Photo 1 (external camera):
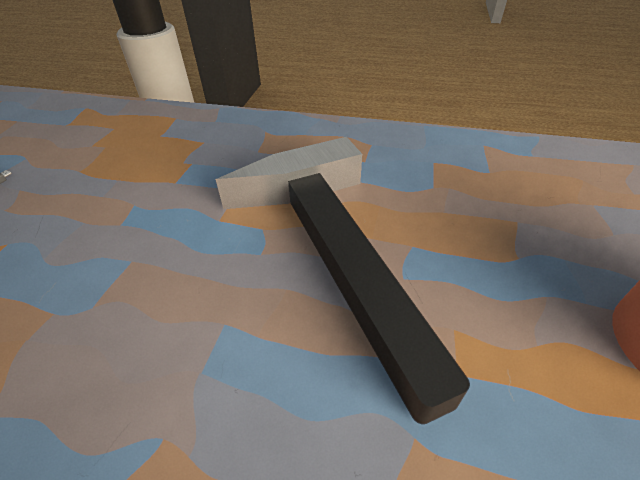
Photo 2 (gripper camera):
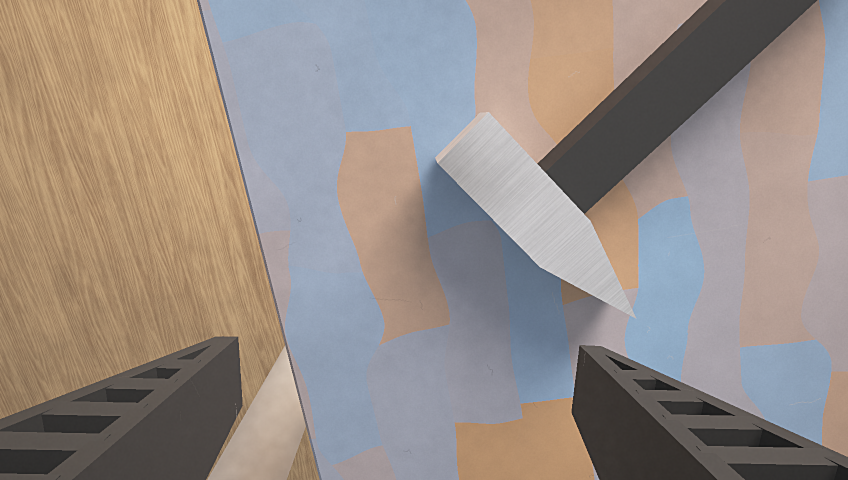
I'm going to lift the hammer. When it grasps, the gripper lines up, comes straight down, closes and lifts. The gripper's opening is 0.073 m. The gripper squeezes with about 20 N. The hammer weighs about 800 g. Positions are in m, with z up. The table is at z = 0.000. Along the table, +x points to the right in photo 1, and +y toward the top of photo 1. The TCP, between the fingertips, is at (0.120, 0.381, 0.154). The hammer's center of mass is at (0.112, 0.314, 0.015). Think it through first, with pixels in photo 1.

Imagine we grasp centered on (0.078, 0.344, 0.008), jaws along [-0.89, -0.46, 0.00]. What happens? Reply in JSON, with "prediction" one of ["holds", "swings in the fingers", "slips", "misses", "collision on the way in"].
Open fingertips: (232, 179) and (306, 157)
Their height above the table: 0.008 m
Way in: clear.
Between the pads: nothing. They close 0.006 m to the side of it.
Answer: {"prediction": "misses"}
